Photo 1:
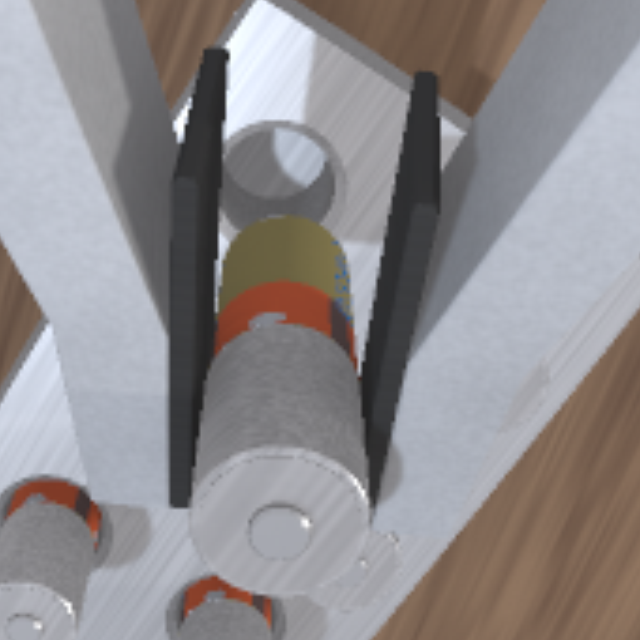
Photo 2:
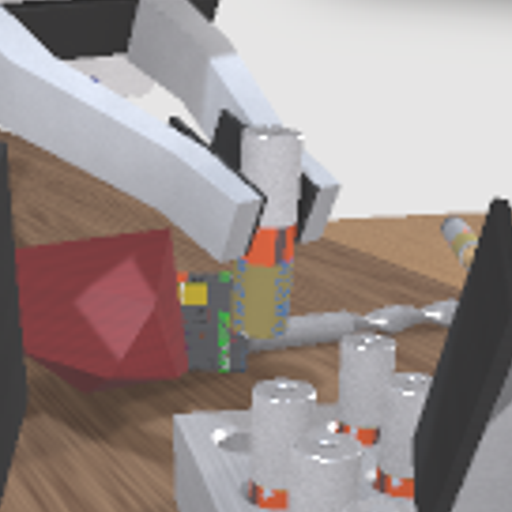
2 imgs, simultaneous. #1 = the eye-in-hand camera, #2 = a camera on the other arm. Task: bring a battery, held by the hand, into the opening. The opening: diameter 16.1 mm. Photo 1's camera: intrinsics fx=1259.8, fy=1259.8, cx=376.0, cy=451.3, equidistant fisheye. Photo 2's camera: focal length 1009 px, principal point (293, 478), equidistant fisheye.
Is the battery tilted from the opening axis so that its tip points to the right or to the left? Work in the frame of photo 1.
Right
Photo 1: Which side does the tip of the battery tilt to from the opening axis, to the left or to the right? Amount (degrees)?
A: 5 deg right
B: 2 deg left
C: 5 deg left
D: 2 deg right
D
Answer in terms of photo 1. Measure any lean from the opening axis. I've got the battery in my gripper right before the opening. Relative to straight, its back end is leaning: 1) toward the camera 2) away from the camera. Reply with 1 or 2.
2
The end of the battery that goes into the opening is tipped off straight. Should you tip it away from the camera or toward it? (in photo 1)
away
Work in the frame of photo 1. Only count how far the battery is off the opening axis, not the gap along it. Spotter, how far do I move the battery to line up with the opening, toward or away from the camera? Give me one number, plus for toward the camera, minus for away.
+1.6 mm
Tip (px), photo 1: (285, 273)
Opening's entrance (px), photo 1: (275, 189)
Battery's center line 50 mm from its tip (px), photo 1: (279, 527)
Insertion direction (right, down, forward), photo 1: [-0.08, -0.45, 0.89]
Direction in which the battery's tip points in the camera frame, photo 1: [-0.06, -0.52, 0.85]
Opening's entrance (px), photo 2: (248, 439)
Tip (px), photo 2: (258, 329)
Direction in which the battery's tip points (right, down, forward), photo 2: [-0.08, 0.87, 0.49]
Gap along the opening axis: 30.2 mm
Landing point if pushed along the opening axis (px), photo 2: (255, 440)
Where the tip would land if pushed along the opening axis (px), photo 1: (281, 200)
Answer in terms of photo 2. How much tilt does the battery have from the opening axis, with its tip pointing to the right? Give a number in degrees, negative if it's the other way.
-2
